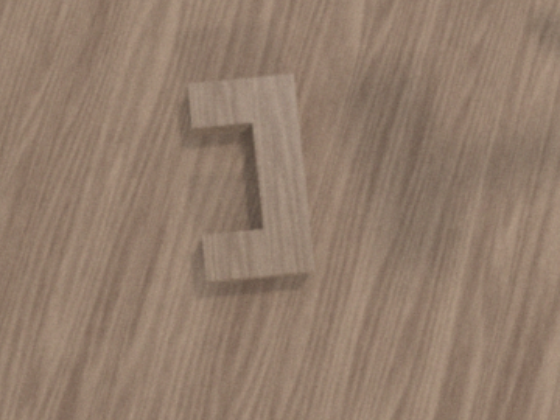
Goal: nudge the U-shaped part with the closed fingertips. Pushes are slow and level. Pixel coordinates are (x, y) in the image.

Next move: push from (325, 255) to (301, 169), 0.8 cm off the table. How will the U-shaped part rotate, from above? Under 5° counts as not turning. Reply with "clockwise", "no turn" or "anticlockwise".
no turn
